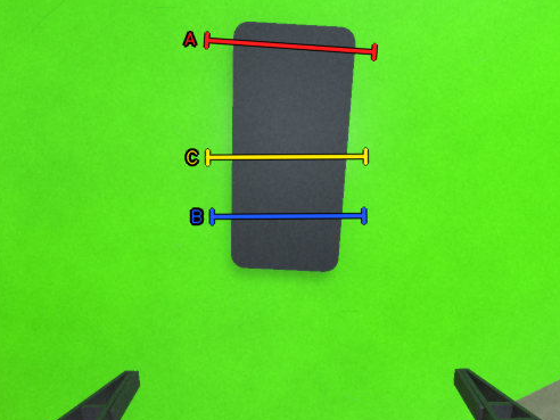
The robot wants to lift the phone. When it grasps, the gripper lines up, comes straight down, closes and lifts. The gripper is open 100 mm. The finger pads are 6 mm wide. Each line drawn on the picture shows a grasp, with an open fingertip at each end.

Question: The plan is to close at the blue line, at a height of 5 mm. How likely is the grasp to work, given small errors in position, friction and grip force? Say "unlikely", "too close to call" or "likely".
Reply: likely
